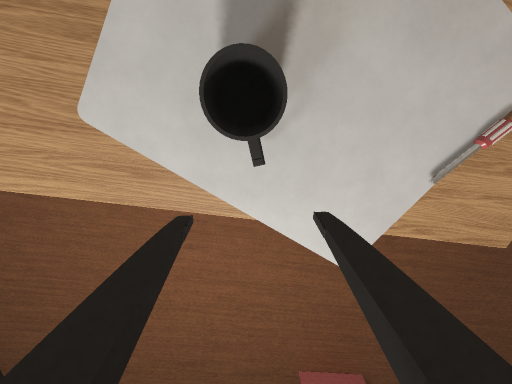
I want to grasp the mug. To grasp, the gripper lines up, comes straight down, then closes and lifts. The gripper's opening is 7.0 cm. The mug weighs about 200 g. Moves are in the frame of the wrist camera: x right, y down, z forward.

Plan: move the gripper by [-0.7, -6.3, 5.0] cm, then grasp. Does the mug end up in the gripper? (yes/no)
no

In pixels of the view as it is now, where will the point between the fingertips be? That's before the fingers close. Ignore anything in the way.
[245, 133]
